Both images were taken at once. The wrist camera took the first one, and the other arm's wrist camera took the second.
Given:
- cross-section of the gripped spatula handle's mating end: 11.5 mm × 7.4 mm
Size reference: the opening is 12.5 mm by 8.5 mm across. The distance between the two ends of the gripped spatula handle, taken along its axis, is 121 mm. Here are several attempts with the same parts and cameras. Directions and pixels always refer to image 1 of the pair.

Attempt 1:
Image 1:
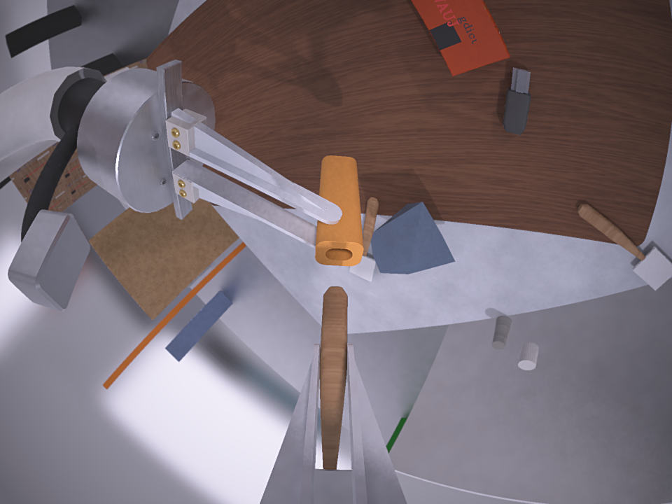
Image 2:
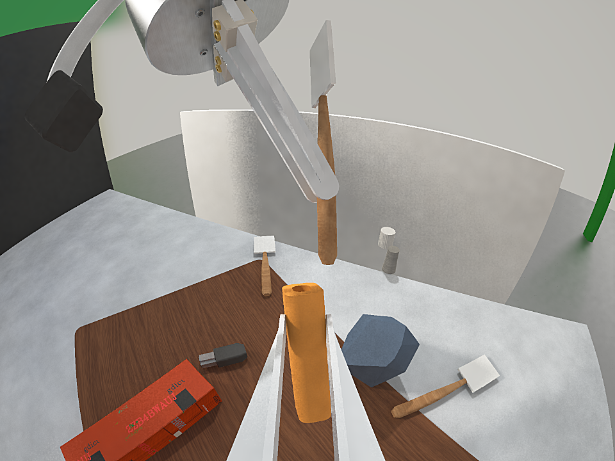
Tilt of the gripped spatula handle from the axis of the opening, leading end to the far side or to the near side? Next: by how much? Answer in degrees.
Near side, 3°
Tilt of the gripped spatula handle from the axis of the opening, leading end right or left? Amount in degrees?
Right, 1°
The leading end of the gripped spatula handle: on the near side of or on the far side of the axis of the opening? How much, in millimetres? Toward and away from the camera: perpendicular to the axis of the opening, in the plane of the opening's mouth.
Far side, 12.9 mm
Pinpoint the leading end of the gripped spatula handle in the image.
(335, 288)
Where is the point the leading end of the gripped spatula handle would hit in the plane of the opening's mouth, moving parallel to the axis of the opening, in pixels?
(335, 271)
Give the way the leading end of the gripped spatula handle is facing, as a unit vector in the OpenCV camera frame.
[0.03, -0.80, 0.60]
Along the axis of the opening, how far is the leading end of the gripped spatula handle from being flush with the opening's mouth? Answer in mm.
10.2 mm

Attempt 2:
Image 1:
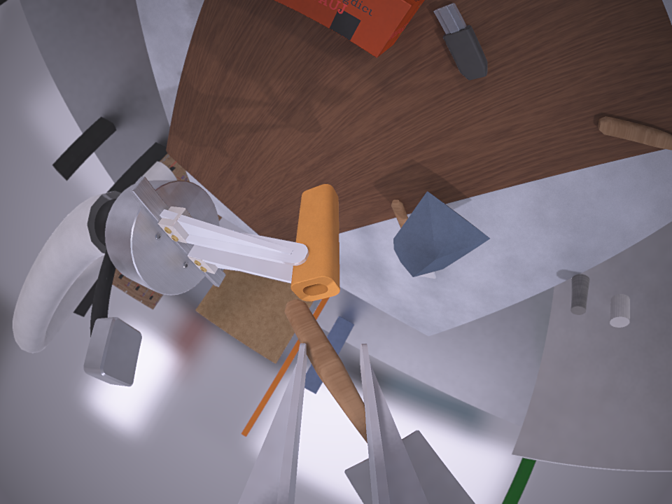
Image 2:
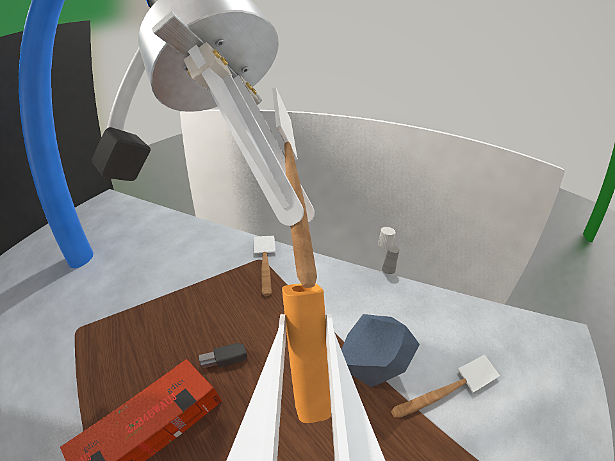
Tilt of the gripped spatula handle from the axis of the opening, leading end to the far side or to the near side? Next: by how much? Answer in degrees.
Far side, 15°
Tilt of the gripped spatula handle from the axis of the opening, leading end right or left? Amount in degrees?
Left, 26°
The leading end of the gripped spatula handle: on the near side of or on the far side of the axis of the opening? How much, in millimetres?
Far side, 7.4 mm
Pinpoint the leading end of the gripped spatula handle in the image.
(292, 303)
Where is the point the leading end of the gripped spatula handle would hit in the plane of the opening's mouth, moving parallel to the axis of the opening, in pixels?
(293, 296)
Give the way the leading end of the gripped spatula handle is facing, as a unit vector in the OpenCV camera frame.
[-0.46, -0.54, 0.71]
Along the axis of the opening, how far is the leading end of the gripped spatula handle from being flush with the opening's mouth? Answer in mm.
4.0 mm

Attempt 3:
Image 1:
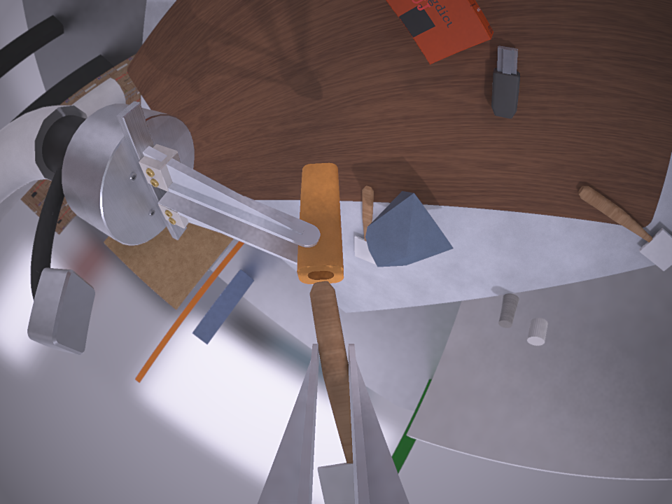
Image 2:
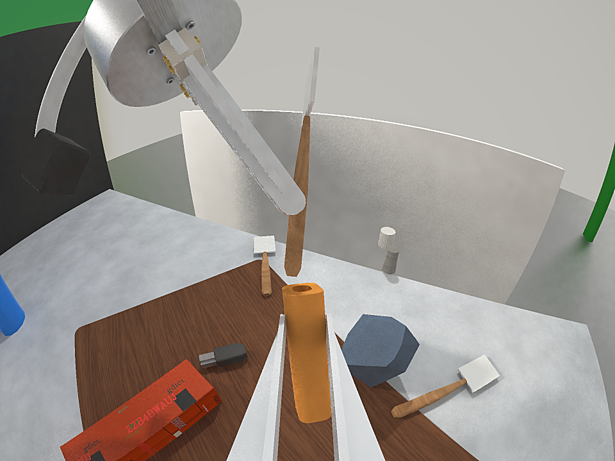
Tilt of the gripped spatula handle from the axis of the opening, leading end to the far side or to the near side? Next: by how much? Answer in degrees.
Near side, 11°
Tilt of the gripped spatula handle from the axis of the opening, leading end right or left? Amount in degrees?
Left, 8°
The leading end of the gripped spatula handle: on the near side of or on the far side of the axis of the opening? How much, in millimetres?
Near side, 4.1 mm
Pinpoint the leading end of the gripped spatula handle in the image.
(320, 283)
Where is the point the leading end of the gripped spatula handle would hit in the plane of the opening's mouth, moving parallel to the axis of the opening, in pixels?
(320, 271)
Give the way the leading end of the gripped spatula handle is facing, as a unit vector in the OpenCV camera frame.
[-0.17, -0.91, 0.37]
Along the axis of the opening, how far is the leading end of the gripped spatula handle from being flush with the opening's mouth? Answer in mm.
6.2 mm
